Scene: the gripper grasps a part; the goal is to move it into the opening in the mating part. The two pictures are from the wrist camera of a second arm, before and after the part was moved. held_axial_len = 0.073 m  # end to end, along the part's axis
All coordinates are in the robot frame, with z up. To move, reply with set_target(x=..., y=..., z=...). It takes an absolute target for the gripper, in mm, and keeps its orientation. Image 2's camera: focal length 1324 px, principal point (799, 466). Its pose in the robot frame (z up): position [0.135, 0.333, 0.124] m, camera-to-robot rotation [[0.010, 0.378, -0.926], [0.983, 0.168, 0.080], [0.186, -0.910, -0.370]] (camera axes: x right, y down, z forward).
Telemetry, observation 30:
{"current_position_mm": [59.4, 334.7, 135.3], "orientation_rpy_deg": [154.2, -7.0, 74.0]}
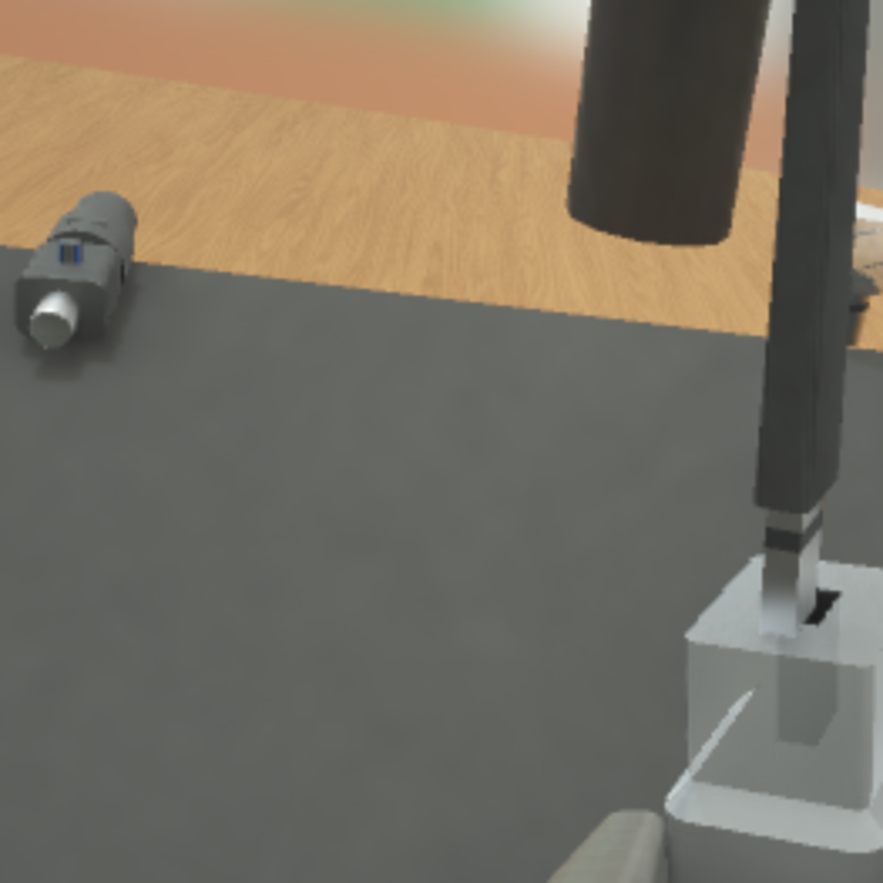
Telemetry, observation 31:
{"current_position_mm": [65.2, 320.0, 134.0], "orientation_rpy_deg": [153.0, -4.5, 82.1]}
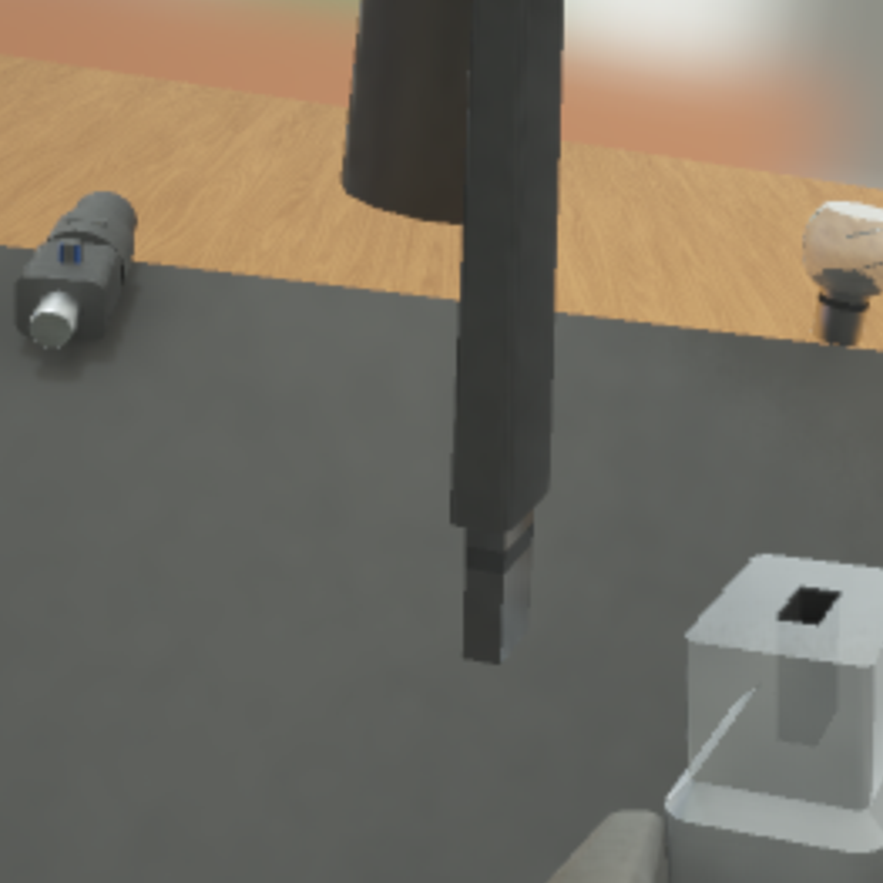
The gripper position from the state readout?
[65.2, 320.0, 134.0]

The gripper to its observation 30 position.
set_target(x=59.4, y=334.7, z=135.3)

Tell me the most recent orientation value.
[153.0, -4.5, 82.1]
